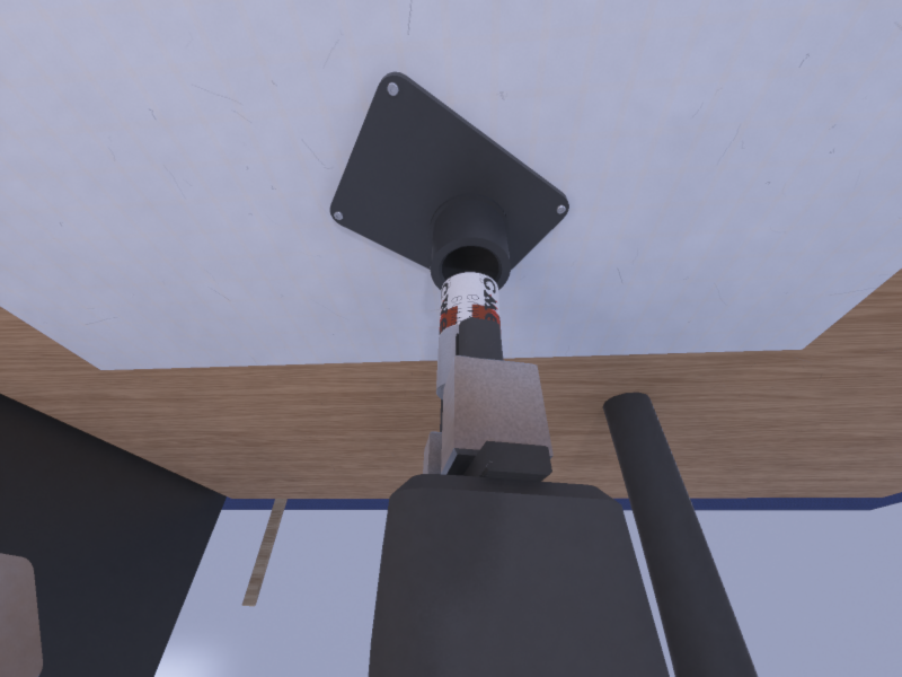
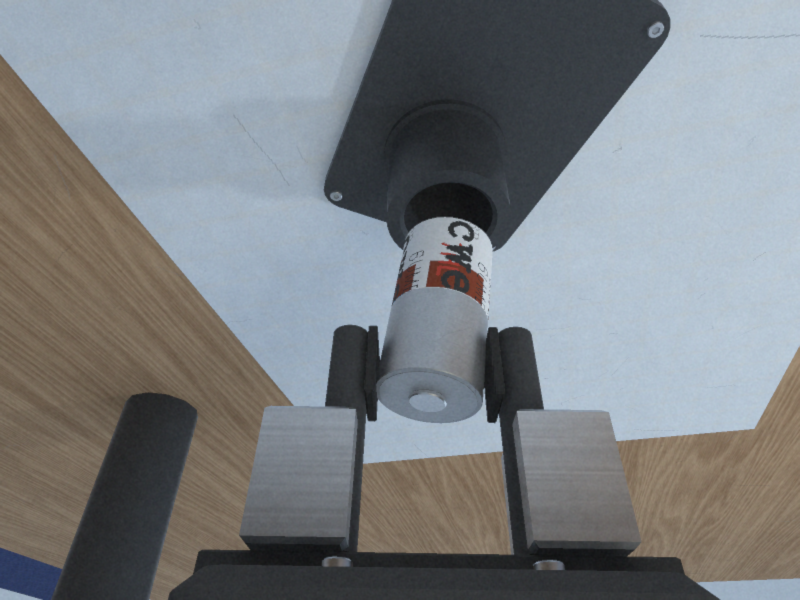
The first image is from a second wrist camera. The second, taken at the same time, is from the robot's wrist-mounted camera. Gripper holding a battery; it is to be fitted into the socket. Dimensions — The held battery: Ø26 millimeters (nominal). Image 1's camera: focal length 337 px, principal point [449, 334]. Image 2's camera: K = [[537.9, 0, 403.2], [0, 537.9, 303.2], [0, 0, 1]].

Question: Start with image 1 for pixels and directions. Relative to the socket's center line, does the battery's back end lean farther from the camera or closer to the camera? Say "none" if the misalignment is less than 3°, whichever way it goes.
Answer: farther
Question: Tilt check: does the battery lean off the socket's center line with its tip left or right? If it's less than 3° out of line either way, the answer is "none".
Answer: none
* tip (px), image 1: [469, 291]
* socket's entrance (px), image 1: [470, 271]
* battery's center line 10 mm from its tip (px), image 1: [469, 308]
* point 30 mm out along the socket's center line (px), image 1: [472, 318]
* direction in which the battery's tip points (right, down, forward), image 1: [0.03, -0.85, 0.53]
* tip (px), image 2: [448, 249]
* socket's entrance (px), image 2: [448, 221]
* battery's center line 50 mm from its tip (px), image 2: [427, 398]
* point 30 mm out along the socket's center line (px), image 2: [452, 294]
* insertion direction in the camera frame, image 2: [0.02, -0.77, 0.63]
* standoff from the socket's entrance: 13.0 mm
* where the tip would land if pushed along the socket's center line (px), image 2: [446, 219]
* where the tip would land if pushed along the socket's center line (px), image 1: [469, 272]
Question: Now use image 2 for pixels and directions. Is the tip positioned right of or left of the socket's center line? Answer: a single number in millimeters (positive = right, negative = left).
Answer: -0.5
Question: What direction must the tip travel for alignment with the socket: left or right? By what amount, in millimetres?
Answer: right, 0.5 mm
